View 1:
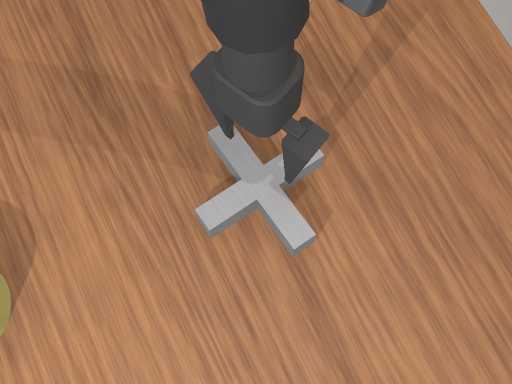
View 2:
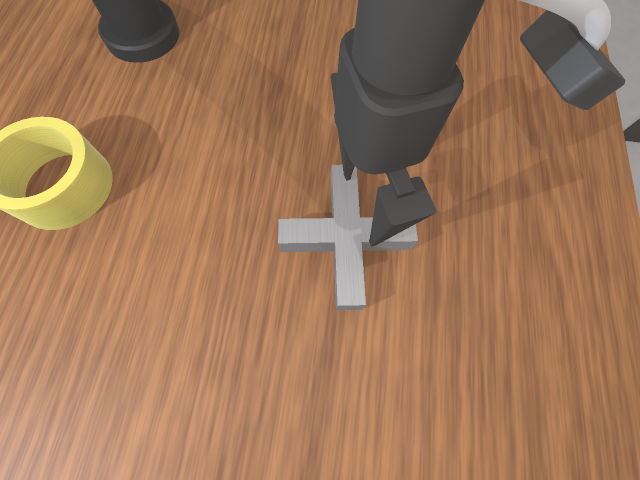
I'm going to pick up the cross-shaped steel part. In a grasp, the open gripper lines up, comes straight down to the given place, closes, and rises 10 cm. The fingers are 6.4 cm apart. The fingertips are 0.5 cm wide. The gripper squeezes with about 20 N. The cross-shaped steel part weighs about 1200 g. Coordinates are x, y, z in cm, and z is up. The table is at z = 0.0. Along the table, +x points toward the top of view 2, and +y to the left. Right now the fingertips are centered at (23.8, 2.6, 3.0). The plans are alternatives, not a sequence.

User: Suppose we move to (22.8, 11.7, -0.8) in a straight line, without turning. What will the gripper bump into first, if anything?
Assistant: The cross-shaped steel part

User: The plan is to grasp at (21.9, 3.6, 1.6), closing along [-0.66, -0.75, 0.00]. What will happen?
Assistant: It's held firmly, and lifts cleanly.

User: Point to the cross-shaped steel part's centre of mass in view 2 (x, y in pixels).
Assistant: (346, 234)

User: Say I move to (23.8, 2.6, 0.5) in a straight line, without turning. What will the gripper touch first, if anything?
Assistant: The cross-shaped steel part

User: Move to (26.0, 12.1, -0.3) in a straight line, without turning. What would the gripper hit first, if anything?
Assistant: The cross-shaped steel part
